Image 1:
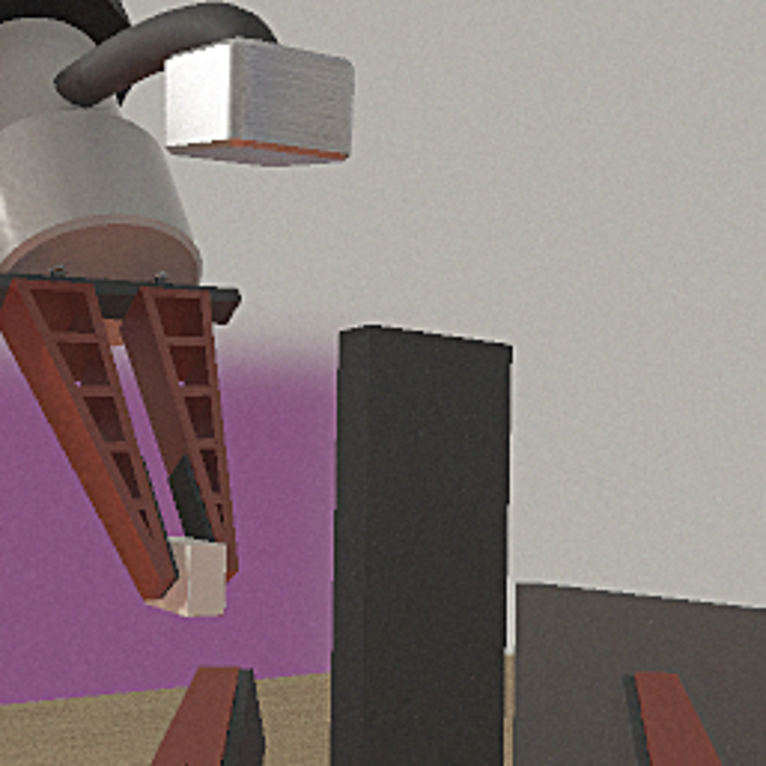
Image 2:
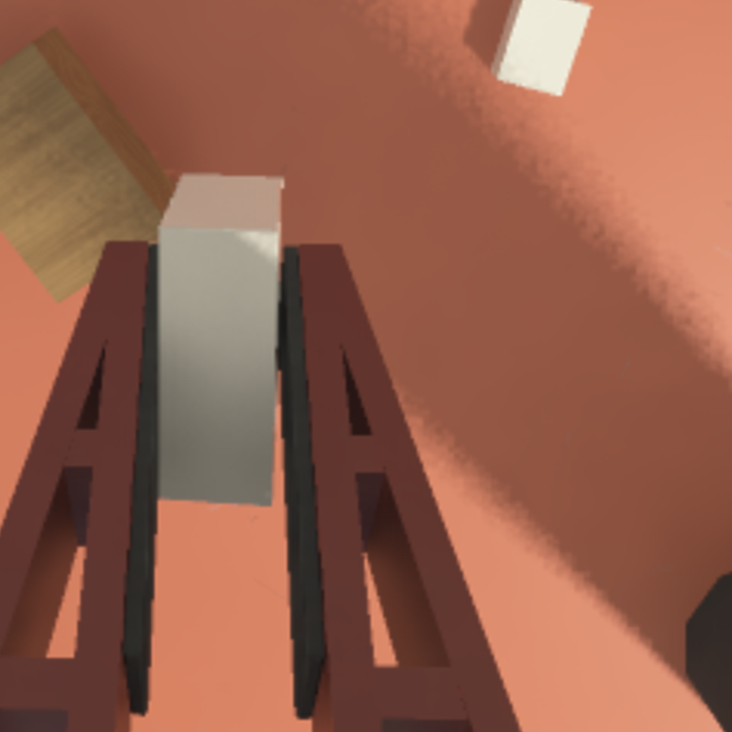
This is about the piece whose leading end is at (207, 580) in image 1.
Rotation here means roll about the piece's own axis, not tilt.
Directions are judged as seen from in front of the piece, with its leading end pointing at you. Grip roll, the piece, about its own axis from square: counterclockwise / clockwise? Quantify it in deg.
5° clockwise
